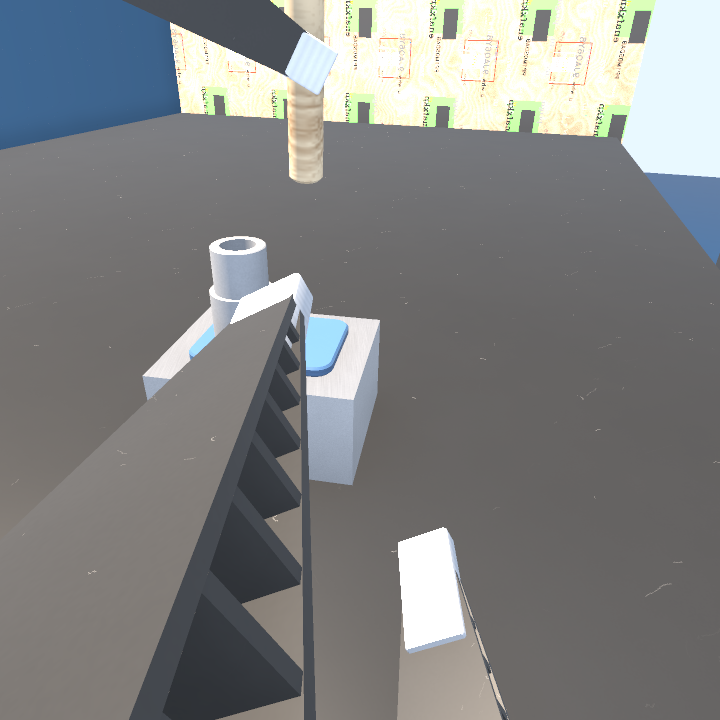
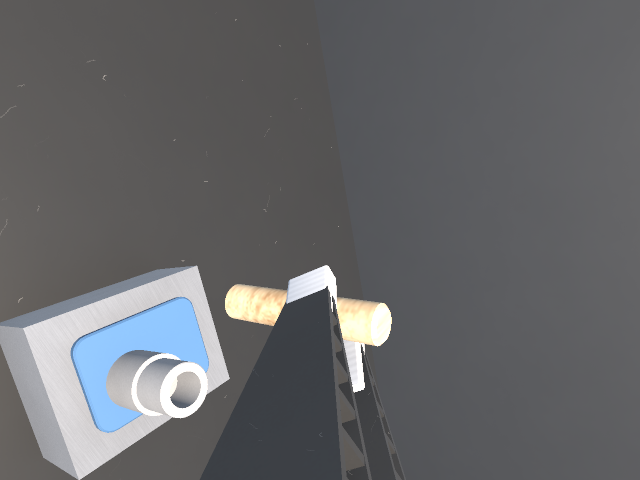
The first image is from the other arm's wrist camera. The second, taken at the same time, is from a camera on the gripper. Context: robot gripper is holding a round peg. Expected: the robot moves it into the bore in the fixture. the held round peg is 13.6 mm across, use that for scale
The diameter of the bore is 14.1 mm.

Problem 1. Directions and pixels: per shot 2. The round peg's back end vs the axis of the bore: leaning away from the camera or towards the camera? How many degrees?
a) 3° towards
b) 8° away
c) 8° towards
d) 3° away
b

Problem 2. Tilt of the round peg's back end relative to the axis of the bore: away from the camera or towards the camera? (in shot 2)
Away

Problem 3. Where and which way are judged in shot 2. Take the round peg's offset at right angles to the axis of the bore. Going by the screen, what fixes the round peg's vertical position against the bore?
Bring it lower

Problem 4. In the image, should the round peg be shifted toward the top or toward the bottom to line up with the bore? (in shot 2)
Toward the bottom

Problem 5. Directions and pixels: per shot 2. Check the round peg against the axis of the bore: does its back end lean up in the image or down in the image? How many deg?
Down, 6°

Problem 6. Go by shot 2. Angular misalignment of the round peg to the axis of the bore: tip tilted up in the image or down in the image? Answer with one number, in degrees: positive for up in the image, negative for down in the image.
6

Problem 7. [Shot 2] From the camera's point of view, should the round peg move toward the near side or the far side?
Toward the near side.

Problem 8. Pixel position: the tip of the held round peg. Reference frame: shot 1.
(306, 178)

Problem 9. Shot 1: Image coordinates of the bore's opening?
(237, 244)

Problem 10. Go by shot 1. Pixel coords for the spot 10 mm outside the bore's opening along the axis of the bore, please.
(235, 219)

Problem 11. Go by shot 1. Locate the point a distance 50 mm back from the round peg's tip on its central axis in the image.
(304, 40)

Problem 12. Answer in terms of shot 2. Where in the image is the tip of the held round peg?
(235, 300)

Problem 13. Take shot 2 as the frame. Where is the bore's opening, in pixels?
(185, 389)

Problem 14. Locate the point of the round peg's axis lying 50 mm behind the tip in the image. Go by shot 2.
(344, 318)

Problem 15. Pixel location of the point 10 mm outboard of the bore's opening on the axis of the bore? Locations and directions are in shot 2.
(200, 392)

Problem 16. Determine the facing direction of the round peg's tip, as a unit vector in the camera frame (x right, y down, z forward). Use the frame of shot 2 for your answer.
[-0.84, -0.05, 0.53]

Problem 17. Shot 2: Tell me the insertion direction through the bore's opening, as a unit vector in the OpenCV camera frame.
[-0.79, 0.08, 0.61]

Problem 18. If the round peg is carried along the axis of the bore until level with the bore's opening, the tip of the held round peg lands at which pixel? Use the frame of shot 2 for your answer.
(205, 301)

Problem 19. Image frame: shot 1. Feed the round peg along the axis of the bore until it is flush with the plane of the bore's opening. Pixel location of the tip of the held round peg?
(307, 225)
